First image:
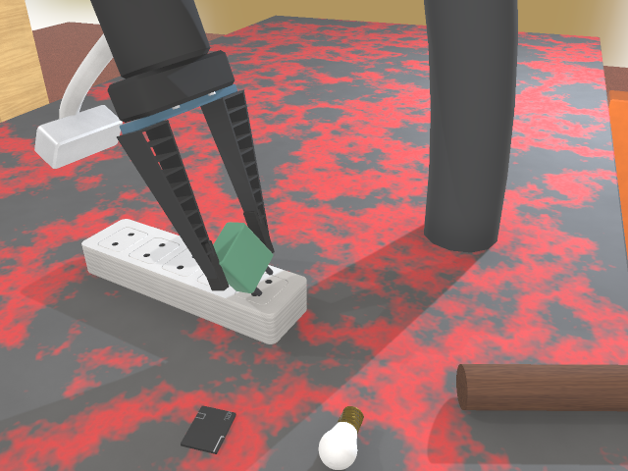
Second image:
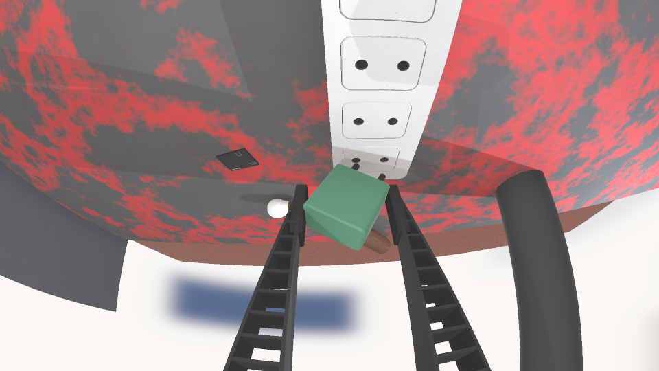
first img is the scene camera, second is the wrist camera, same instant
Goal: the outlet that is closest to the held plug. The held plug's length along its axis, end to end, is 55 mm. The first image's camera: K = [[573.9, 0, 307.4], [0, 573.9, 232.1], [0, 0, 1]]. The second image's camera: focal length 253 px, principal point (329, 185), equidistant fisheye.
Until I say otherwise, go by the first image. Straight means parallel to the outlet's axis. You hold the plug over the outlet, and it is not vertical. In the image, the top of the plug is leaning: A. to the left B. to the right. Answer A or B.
A
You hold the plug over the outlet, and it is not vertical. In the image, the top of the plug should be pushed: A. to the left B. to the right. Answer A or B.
B
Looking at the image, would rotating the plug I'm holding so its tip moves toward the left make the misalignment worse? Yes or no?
No
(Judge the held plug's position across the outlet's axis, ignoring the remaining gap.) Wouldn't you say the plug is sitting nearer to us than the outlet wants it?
Yes
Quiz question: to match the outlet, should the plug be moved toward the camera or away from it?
Away from it
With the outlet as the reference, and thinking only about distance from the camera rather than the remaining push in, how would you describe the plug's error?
Closer to the camera than the target
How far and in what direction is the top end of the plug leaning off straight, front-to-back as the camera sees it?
13.4° toward the camera
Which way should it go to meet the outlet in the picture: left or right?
Left
